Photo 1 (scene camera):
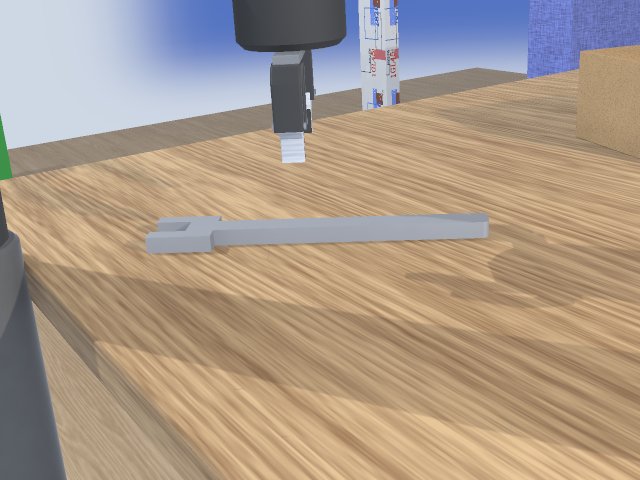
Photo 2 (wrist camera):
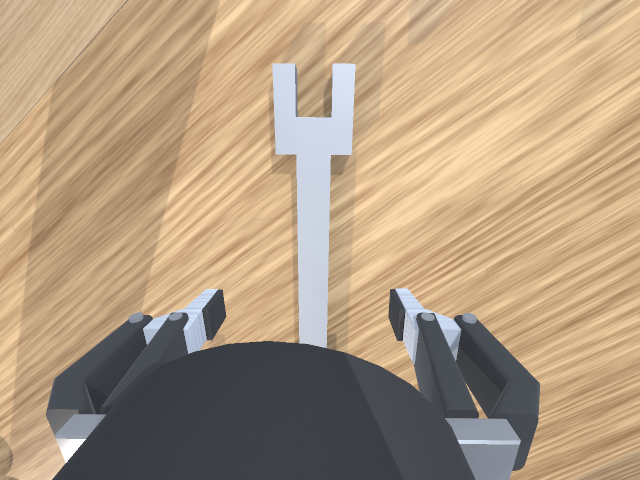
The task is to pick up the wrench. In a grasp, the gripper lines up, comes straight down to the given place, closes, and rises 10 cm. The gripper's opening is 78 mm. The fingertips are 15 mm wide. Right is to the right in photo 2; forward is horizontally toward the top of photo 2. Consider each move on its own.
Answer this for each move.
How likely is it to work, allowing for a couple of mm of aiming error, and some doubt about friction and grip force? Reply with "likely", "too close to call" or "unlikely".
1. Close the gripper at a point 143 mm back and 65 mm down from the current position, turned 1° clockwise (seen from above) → unlikely
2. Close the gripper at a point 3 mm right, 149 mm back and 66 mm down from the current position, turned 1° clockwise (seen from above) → unlikely
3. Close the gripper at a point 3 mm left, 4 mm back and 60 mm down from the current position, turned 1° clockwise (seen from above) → too close to call
